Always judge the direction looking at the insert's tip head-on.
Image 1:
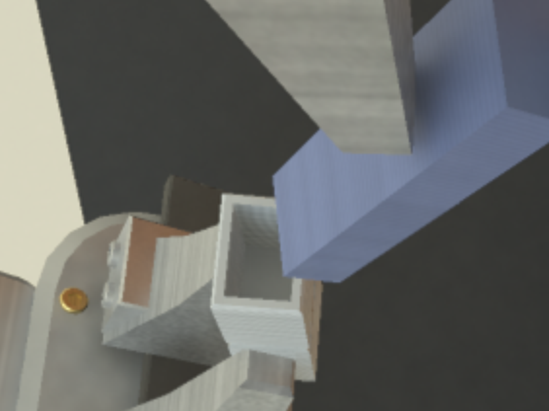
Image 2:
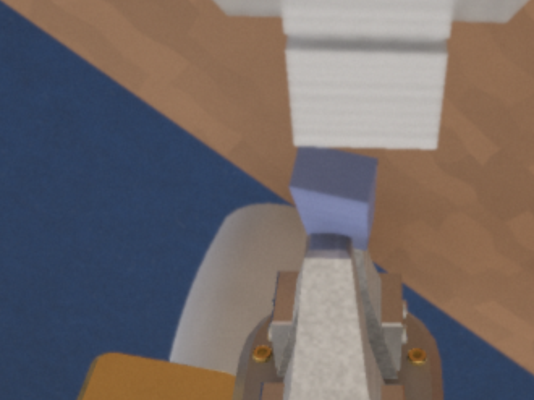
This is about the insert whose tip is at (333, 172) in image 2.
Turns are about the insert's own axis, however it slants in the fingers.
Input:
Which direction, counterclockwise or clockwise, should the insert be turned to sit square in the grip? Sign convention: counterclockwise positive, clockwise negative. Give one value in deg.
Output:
11

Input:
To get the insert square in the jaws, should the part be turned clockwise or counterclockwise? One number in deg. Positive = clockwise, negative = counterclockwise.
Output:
-11

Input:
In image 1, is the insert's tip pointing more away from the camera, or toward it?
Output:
Away
